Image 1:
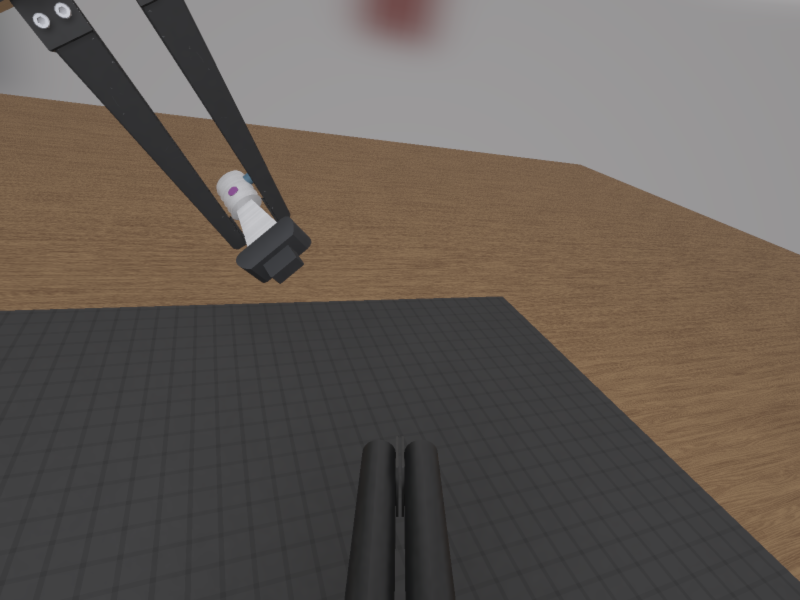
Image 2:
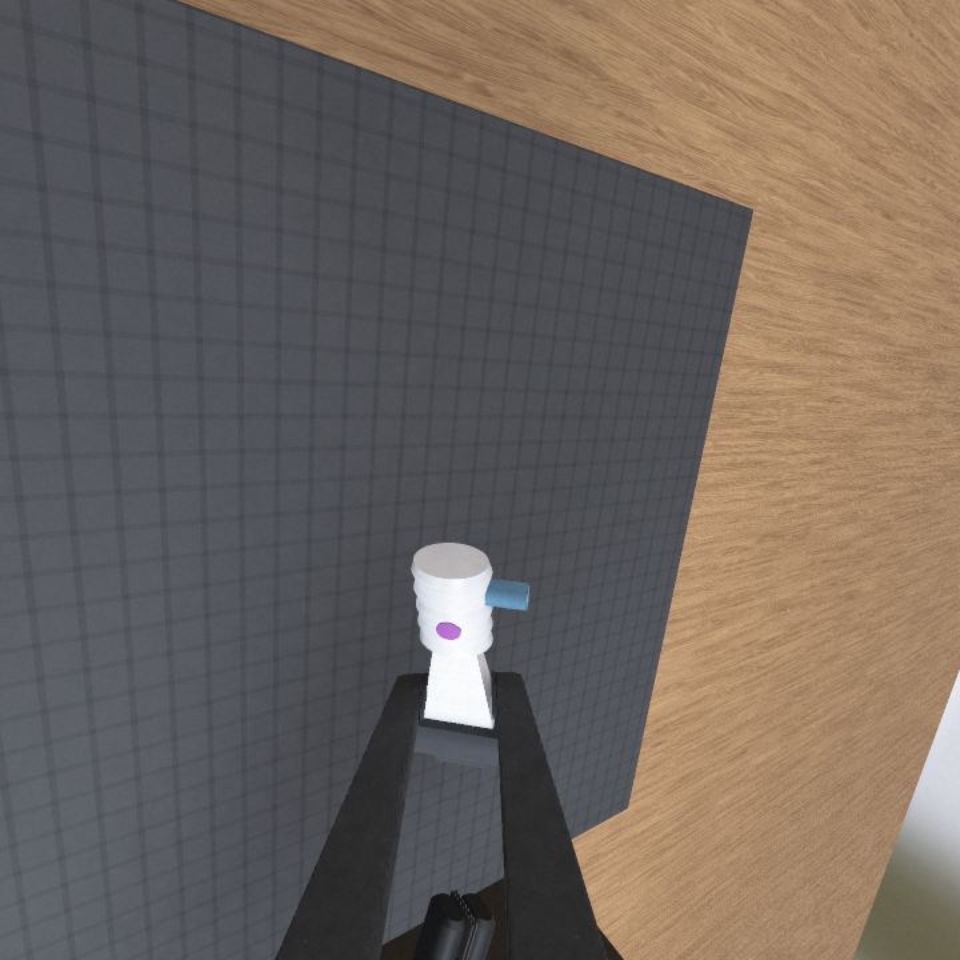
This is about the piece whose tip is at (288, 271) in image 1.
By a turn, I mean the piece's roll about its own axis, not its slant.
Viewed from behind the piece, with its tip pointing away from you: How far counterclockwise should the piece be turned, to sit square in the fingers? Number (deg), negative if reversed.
+11
